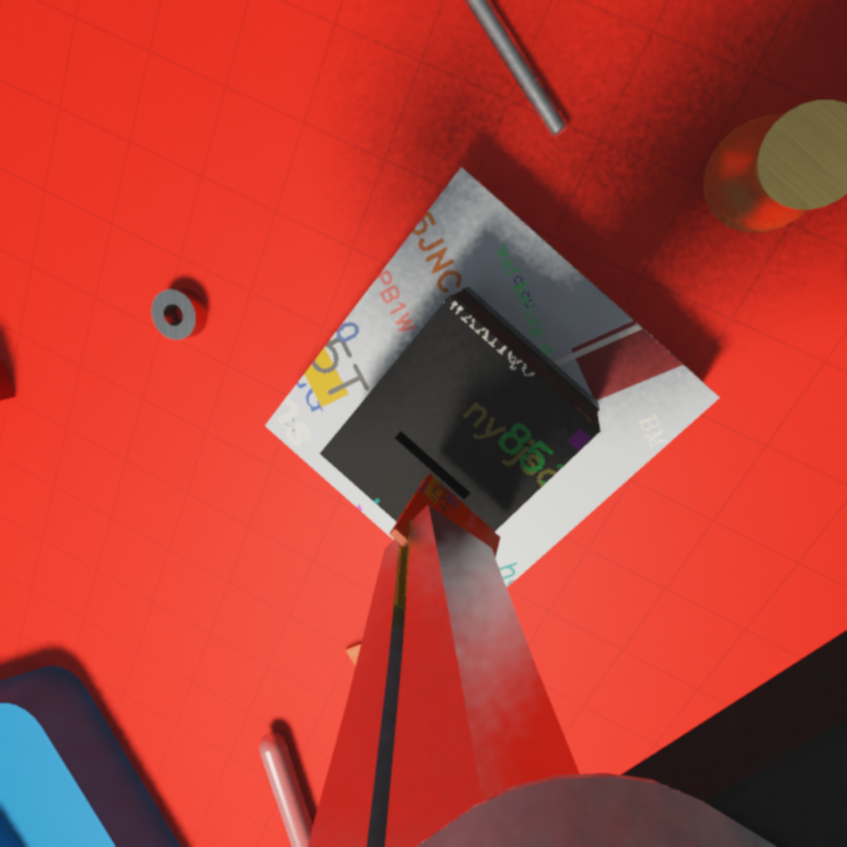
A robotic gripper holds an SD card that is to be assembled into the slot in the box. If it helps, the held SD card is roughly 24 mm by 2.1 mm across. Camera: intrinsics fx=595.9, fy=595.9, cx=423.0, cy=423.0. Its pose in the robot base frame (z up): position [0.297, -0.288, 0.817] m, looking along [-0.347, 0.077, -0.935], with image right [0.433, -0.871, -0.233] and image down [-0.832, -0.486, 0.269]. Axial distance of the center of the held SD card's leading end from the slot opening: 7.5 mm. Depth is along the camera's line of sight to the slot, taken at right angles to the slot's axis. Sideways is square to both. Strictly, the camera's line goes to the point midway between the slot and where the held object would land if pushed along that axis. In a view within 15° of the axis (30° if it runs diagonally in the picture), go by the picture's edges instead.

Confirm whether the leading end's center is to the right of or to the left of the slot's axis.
Right
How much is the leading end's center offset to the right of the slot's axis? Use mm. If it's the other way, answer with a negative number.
12
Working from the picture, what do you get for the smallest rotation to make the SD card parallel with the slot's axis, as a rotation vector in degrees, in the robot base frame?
[0, 0, 0]
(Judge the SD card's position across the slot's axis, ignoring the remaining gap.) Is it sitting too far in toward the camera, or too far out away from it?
Too far out away from it
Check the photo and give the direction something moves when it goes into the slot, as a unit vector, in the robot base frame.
[0.00, 0.00, -1.00]
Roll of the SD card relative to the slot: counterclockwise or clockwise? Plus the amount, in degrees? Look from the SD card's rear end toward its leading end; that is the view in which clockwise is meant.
Clockwise, 0.7°
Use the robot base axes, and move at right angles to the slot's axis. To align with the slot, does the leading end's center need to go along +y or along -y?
+y
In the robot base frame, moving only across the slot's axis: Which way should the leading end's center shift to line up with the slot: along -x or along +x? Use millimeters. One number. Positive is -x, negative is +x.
-3
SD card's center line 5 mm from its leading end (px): (459, 515)
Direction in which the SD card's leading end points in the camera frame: [0.23, -0.27, 0.93]
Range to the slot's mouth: 15.7 cm
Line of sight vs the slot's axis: 23.5°
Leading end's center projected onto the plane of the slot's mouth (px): (467, 495)
